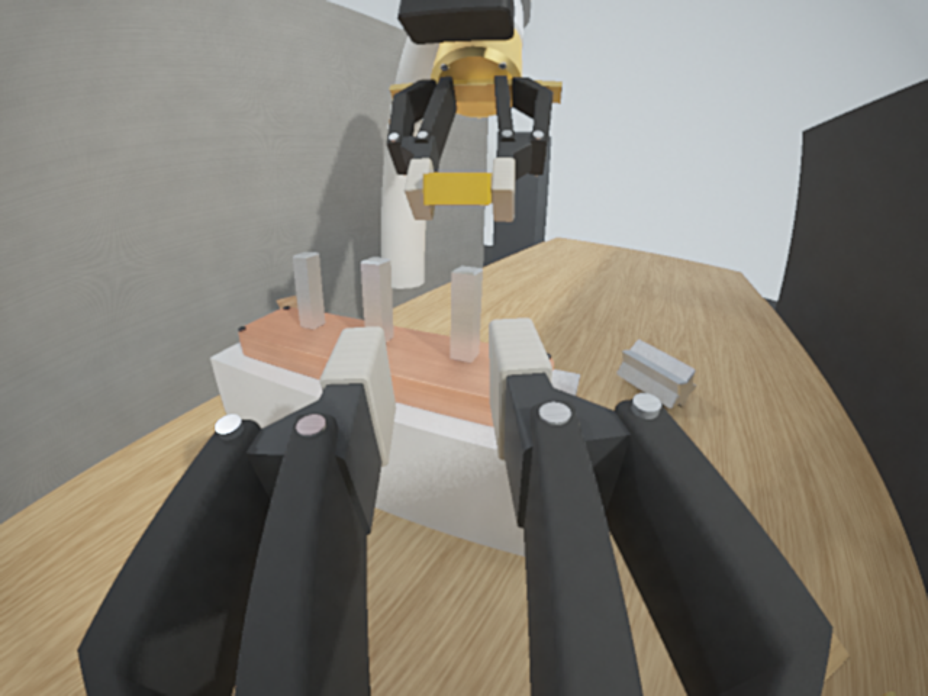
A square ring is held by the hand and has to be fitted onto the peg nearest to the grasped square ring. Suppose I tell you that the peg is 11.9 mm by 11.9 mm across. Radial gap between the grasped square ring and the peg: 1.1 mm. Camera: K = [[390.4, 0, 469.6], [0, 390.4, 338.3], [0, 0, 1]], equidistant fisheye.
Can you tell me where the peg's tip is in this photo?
[467, 269]
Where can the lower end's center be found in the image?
[460, 203]
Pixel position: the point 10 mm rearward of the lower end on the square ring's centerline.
[460, 181]
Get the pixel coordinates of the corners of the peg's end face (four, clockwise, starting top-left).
[454, 270], [461, 266], [480, 268], [473, 272]
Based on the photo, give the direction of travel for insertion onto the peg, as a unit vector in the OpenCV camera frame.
[-0.03, 0.91, 0.41]
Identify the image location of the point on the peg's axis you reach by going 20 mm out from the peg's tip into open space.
[468, 229]
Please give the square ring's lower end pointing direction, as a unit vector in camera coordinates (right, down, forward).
[0.00, 0.91, 0.40]
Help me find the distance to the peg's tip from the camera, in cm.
19.2 cm
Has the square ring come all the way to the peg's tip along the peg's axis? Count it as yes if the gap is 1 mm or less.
No
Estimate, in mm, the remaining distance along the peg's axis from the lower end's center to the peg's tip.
33 mm
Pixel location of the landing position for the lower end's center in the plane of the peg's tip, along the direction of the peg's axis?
[458, 270]
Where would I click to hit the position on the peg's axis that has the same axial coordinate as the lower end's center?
[469, 202]
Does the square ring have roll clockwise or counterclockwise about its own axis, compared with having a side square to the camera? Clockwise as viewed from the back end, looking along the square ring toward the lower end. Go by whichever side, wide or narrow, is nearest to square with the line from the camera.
Clockwise
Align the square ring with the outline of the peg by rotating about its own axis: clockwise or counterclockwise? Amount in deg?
14° clockwise
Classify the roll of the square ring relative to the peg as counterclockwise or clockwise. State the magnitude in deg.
14° counterclockwise
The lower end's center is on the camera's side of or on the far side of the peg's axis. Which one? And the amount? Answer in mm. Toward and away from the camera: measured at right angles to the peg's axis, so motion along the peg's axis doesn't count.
Hard to tell from this view: somewhere between 11 mm to the camera's side and 2 mm to the far side. A closer look or another angle would help.
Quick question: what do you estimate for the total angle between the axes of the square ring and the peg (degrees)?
2
